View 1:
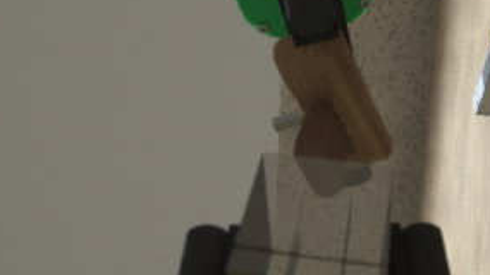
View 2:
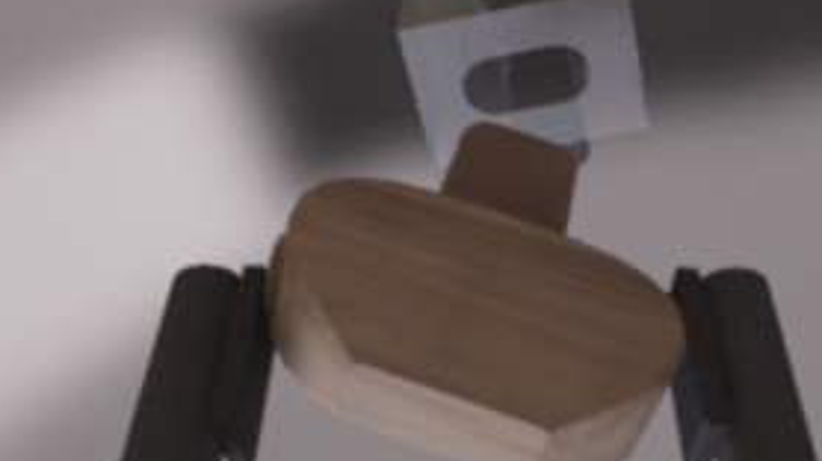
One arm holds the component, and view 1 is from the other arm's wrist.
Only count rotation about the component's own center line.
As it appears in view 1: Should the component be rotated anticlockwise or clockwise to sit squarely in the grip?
clockwise
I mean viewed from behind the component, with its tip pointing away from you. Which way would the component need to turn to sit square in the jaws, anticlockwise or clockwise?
anticlockwise
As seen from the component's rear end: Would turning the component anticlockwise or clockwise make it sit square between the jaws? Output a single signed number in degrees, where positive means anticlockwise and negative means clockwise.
+14
